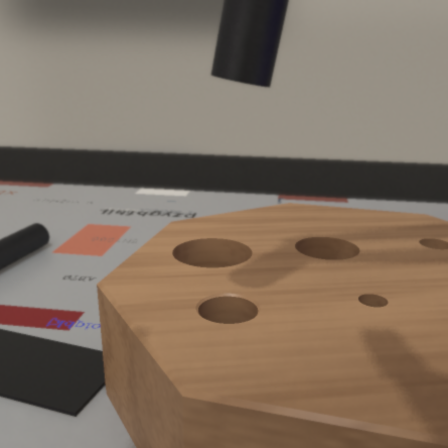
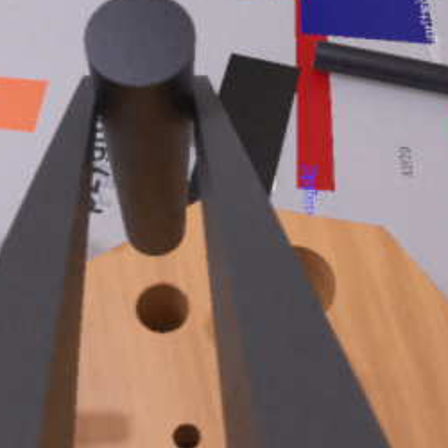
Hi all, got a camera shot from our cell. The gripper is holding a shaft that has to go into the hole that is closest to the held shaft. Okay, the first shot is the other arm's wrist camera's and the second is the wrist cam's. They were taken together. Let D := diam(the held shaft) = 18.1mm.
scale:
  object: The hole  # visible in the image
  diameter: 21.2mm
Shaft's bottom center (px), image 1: (240, 81)
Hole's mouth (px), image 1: (228, 307)
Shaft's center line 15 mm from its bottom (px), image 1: (251, 26)
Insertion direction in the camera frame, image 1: [-0.01, 0.93, 0.36]
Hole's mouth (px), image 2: (162, 307)
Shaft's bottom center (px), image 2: (155, 227)
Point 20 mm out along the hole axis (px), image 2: (161, 289)
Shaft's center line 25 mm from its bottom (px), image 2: (152, 200)
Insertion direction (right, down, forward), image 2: [0.00, 0.66, 0.75]
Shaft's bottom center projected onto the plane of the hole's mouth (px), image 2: (161, 313)
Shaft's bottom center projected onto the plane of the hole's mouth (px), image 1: (235, 308)
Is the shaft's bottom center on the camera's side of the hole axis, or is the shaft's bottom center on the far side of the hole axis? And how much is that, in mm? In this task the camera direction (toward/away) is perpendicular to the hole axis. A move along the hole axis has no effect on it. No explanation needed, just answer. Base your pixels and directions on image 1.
0.7 mm to the camera's side
